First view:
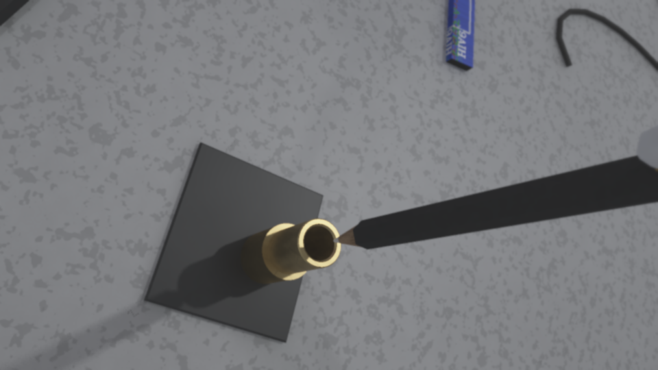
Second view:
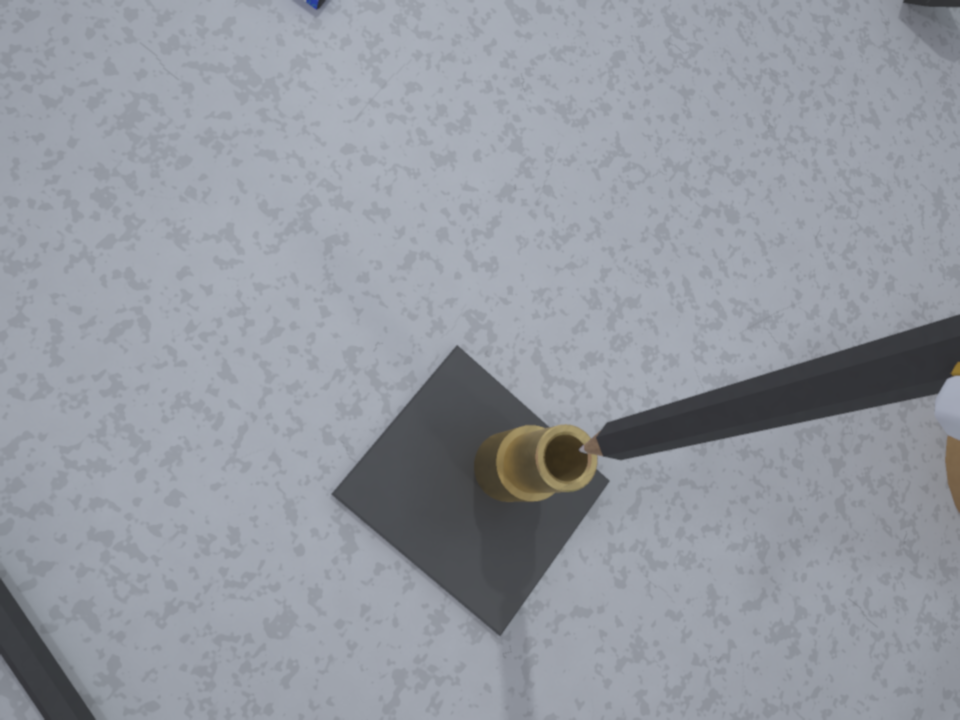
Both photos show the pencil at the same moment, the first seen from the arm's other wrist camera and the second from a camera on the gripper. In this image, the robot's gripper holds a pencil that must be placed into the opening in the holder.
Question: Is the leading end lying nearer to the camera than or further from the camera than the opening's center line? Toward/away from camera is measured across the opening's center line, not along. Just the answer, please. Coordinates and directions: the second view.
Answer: further

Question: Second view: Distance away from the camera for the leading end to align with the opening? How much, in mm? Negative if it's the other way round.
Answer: -1.0

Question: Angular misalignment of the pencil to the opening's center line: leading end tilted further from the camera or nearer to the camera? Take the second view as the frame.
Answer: nearer

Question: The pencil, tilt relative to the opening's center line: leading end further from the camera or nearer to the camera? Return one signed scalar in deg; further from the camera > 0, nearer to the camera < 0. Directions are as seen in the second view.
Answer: -3
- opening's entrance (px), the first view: x=320, y=242
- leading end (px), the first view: x=334, y=240
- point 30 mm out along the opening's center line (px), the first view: x=372, y=228
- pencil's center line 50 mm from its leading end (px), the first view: x=449, y=218
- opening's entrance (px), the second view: x=567, y=457
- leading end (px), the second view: x=581, y=449
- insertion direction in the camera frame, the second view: [-0.30, 0.17, 0.94]
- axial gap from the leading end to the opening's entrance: 6.3 mm
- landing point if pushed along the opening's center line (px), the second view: x=570, y=451
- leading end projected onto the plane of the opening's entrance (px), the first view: x=324, y=243

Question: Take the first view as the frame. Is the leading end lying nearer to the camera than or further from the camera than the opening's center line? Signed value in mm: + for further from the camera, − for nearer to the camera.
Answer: 1.6

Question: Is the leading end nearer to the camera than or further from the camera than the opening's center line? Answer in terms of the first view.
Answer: further
